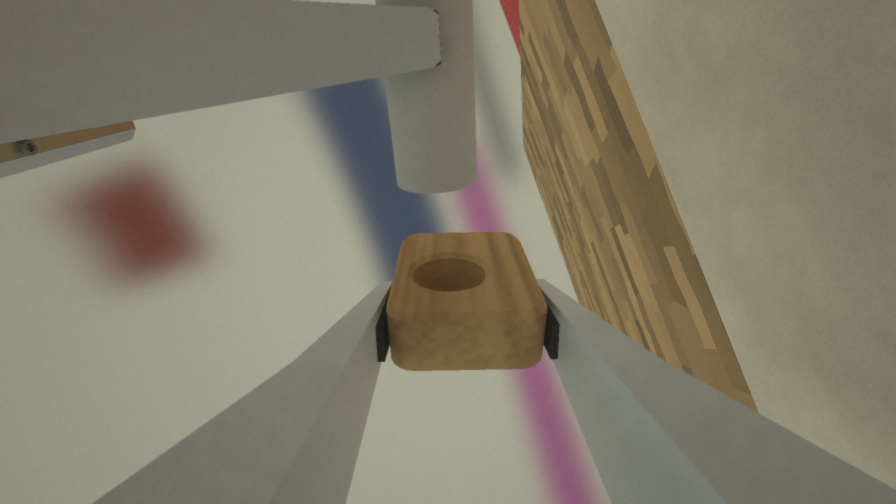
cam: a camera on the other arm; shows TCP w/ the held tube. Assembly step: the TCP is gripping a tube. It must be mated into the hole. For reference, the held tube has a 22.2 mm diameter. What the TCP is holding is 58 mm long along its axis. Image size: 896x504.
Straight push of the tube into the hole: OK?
No. Swing the tube's tail end 2.5 degrees right, pivoting on its tip. Move the tube 2.9 mm right. Then slide it straight in.
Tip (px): [437, 180]
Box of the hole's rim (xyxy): [412, 254, 485, 288]
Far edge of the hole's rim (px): [448, 254]
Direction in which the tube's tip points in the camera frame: [0.06, 0.89, 0.46]
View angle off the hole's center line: 62.1 degrees
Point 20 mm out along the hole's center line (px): [448, 208]
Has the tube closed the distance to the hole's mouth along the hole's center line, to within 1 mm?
No
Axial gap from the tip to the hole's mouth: 28.1 mm
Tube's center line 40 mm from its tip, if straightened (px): [432, 13]
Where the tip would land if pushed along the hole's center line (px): [439, 269]
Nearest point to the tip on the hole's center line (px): [447, 180]
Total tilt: 3.1 degrees
